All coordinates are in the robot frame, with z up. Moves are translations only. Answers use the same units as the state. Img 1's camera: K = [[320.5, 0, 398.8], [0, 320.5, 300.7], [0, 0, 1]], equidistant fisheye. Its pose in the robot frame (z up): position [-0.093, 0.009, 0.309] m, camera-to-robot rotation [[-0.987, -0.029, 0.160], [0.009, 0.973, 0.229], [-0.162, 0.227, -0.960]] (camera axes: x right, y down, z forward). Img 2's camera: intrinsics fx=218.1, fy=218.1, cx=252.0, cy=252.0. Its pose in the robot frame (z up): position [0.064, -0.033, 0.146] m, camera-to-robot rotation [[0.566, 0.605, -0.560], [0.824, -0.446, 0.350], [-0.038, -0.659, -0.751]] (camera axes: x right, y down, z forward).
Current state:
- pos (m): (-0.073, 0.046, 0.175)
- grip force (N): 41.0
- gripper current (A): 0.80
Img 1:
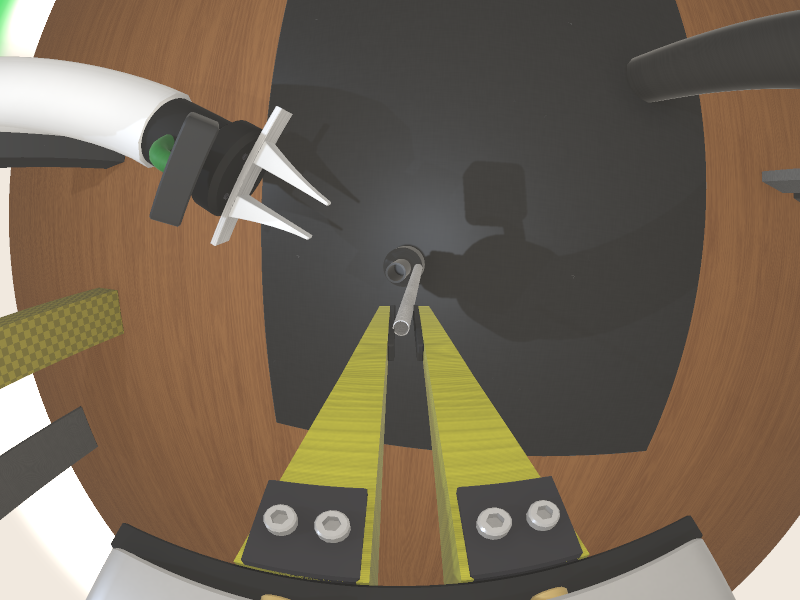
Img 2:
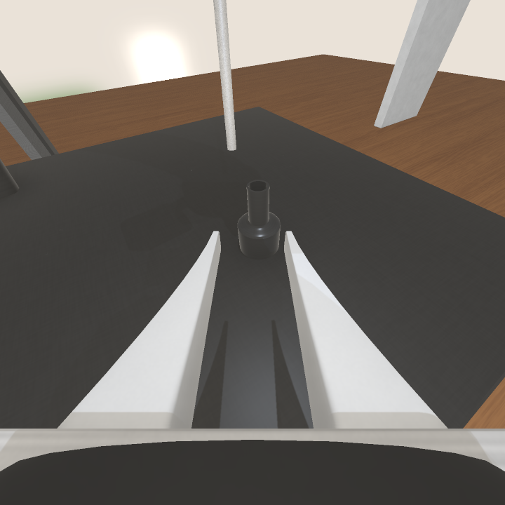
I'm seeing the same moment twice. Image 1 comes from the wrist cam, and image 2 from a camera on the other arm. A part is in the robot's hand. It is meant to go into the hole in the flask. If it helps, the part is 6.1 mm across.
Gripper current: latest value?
0.80 A
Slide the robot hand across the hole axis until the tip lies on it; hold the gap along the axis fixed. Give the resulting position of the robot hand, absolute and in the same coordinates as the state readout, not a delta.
(-0.053, 0.053, 0.175)
